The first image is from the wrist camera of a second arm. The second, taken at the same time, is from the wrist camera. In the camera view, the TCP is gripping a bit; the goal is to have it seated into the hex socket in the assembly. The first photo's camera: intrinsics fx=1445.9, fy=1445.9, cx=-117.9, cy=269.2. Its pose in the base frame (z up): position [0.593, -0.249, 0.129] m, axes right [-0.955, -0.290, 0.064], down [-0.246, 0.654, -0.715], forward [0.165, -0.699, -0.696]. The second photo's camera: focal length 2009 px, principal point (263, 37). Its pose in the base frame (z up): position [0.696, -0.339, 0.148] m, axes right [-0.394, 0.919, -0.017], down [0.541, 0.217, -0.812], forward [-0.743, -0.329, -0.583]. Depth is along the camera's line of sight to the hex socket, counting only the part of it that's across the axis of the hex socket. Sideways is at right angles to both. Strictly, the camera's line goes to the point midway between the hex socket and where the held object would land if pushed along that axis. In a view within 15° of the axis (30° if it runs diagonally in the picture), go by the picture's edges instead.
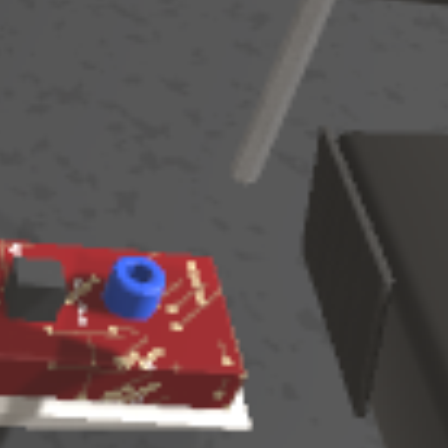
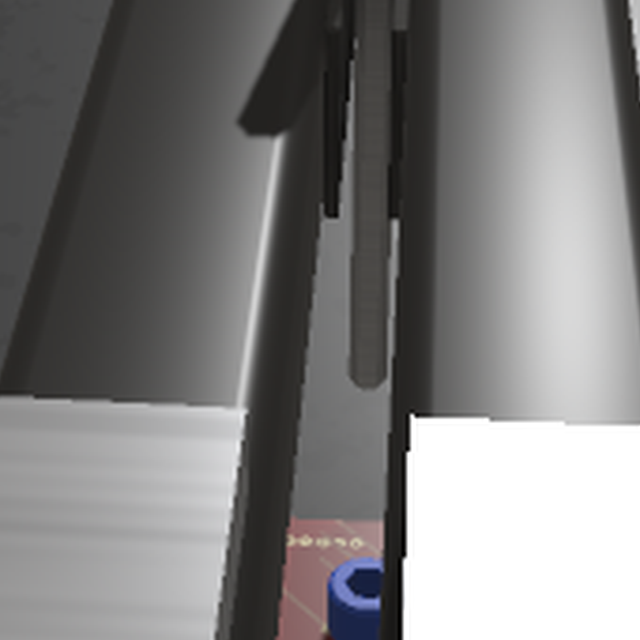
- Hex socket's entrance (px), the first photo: (139, 272)
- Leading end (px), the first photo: (243, 176)
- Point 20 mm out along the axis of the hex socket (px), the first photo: (189, 140)
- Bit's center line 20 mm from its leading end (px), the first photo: (305, 27)
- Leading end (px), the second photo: (367, 379)
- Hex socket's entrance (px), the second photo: (366, 582)
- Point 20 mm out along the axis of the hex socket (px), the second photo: (370, 399)
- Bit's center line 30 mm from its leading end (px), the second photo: (375, 71)
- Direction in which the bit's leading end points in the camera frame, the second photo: [0.01, 0.86, 0.52]
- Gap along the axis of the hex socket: 16 mm
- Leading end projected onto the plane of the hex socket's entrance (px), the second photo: (365, 517)
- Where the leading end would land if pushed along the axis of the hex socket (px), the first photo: (201, 275)
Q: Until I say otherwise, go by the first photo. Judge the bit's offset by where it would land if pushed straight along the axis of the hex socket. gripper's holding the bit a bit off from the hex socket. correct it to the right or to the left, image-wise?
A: to the left
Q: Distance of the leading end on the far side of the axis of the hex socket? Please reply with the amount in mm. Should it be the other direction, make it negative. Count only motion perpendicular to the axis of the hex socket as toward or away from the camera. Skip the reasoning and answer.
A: +4
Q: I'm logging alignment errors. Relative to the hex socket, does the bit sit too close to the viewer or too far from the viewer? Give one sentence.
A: It sits too far from the viewer.
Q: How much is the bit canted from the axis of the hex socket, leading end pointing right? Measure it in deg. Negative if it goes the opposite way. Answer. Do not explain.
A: -0.1
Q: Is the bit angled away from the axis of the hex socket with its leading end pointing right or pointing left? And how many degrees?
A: Left, 0.1°
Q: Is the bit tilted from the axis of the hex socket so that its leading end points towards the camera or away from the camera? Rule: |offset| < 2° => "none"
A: none
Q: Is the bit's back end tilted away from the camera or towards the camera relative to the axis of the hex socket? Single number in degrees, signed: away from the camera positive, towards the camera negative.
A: -0.2
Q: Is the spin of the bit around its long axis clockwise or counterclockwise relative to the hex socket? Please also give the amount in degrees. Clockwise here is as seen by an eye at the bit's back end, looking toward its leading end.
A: Unclear from this view: somewhere between 5.0° clockwise and 25.0° counterclockwise. A closer look or another angle would help.
